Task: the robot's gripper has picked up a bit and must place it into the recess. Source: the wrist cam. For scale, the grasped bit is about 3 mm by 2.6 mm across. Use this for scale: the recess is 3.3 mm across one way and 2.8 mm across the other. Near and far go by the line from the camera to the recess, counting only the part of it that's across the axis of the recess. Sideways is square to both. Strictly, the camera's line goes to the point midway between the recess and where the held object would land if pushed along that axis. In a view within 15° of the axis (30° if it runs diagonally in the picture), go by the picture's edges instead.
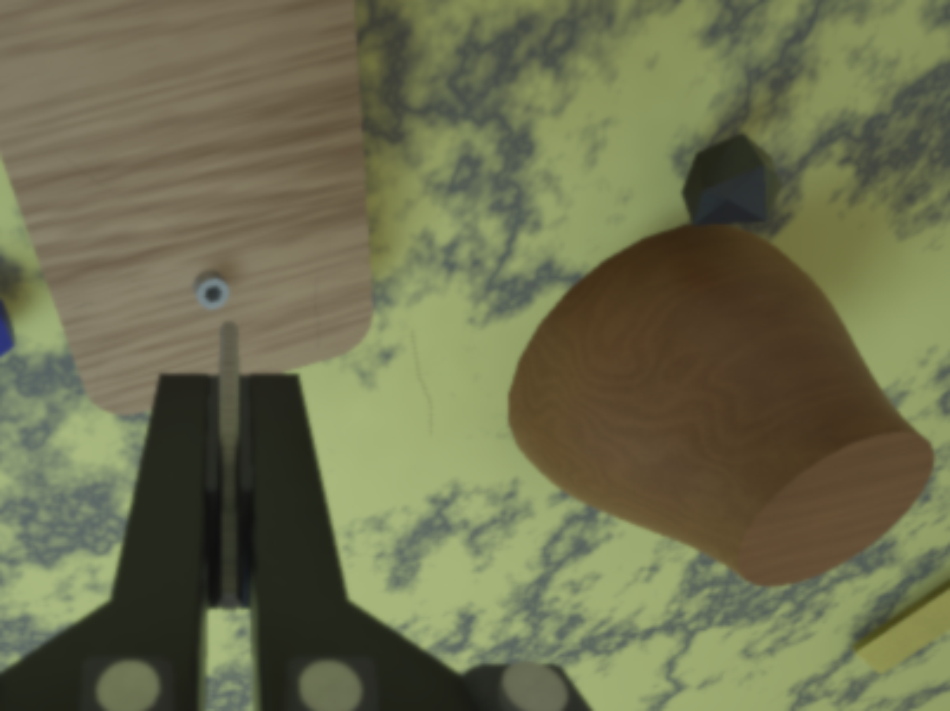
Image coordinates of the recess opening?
(213, 294)
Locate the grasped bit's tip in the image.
(229, 327)
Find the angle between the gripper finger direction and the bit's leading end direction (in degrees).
0°
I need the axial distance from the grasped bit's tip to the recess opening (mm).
12 mm
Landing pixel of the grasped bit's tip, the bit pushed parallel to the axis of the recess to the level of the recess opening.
(213, 294)
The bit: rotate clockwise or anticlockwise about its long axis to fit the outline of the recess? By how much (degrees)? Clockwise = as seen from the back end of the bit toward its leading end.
Hard to tell from this view: probably between 6° anticlockwise and 41° anticlockwise. I'd look again from closer, or from another side.
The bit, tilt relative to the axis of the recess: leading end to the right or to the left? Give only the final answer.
Right
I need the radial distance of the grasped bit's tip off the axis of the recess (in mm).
0 mm
